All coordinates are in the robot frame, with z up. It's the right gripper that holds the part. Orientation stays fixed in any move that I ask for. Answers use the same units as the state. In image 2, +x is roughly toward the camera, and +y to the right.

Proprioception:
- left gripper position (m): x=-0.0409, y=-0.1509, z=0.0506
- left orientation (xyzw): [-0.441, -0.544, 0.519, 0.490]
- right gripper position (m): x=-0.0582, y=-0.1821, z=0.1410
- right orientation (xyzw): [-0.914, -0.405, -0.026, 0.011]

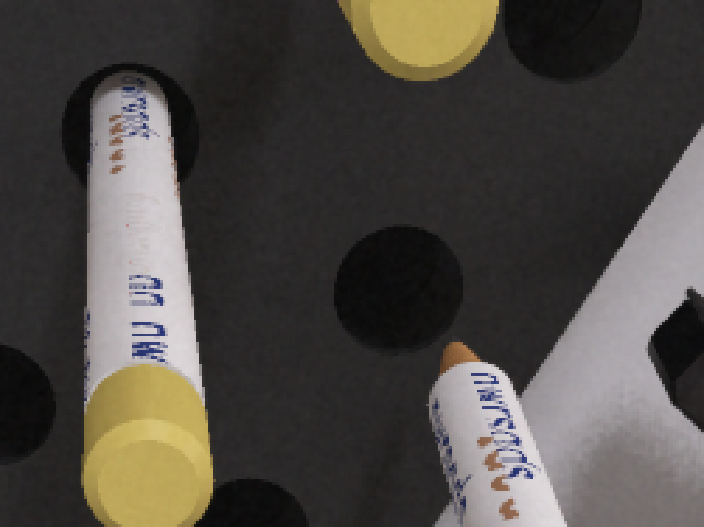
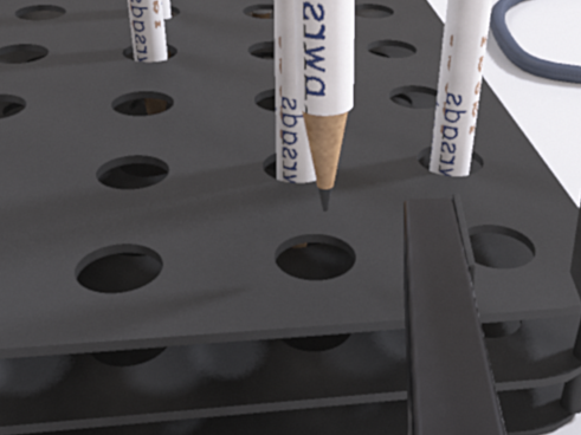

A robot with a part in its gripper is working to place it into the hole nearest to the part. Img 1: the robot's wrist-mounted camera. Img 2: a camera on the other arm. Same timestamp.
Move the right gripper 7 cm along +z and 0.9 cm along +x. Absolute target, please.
x=-0.0492, y=-0.1821, z=0.2110
